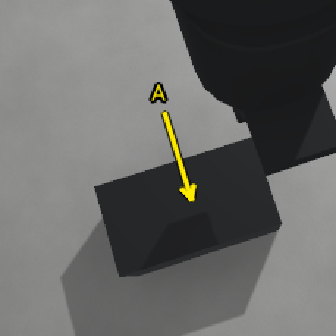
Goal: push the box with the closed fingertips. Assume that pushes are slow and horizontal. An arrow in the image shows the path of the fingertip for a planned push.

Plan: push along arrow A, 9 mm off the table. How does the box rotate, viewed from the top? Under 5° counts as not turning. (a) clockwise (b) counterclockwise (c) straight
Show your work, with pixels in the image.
The push goes from [164, 113] to [191, 198].
In the image, it goes mostly down.
The center of mass is at [192, 210].
The push's line passes through the center of mass.
Pushing down, through the center of mass, slides it with almost no turn.
Answer: c
